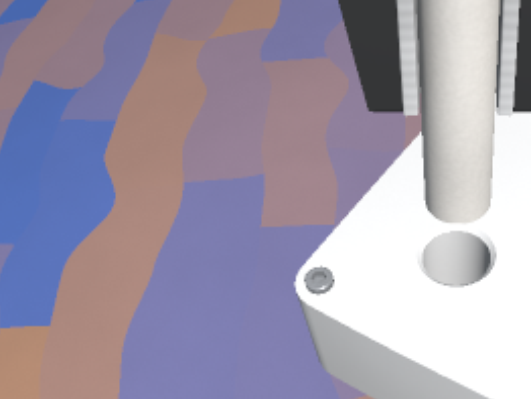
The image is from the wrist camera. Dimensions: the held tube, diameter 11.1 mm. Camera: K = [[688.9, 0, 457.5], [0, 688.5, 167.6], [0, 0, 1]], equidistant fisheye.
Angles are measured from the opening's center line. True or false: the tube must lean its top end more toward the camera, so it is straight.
True

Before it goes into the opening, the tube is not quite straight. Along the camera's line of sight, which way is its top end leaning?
Away from the camera

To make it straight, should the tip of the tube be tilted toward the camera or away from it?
The tip should be tilted 2° away from the camera.

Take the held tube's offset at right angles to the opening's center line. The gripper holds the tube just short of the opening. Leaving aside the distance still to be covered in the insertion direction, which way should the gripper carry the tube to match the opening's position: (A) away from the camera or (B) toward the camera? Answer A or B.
A

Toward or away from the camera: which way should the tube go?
Away from the camera
